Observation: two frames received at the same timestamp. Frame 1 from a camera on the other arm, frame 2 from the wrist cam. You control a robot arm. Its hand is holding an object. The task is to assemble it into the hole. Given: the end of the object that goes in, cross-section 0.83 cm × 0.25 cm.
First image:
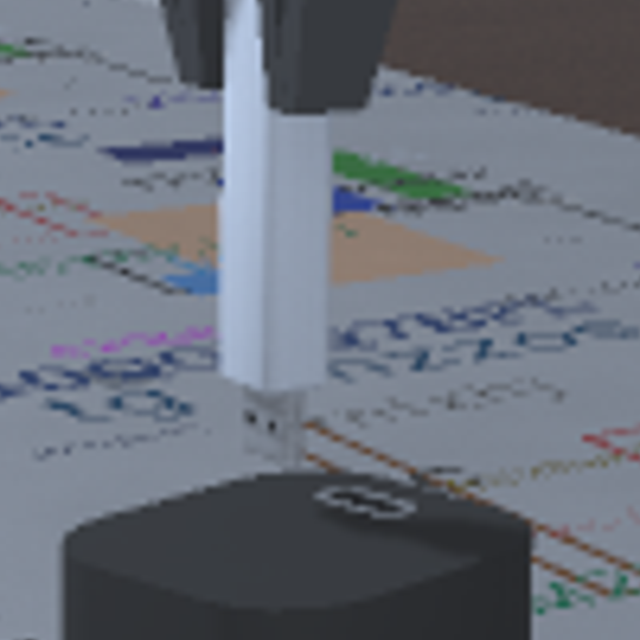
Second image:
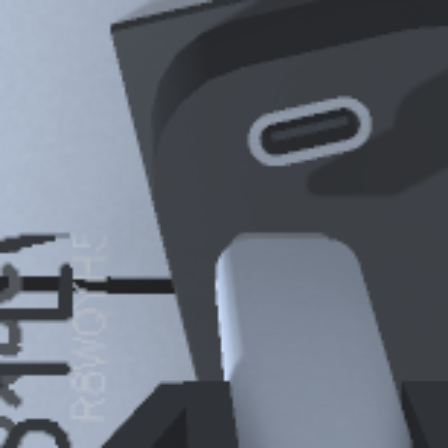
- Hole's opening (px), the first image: (366, 501)
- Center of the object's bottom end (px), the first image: (272, 455)
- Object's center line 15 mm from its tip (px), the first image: (275, 293)
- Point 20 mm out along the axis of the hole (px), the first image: (370, 289)
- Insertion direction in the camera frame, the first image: [-0.04, 0.99, 0.13]
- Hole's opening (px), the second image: (309, 131)
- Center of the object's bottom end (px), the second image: (281, 246)
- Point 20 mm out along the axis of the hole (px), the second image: (332, 211)
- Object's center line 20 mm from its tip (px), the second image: (299, 343)
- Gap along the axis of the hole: 5.2 mm
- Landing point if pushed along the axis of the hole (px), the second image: (277, 224)
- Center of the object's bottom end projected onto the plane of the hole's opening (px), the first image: (272, 509)

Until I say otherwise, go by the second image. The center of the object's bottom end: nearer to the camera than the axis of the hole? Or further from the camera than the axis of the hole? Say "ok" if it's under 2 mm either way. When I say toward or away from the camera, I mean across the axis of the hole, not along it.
Further

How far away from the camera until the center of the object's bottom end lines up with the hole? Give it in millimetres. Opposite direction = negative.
-7.4

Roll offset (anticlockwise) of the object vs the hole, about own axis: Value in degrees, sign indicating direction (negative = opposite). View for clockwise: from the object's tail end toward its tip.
-13.3
